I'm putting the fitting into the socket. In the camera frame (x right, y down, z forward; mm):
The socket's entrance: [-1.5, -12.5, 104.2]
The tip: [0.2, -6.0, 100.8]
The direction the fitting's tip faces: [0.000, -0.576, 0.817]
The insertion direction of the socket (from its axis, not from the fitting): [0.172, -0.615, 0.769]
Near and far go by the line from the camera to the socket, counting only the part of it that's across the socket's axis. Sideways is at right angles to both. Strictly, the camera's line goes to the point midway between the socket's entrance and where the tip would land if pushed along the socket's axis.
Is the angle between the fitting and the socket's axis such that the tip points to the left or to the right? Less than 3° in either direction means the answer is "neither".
left

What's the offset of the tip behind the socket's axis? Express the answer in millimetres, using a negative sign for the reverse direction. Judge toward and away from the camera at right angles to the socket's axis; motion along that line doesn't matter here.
2.1

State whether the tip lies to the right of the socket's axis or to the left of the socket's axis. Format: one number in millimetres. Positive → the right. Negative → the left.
3.5

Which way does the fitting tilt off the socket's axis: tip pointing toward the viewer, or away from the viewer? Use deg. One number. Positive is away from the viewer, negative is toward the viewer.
6.0
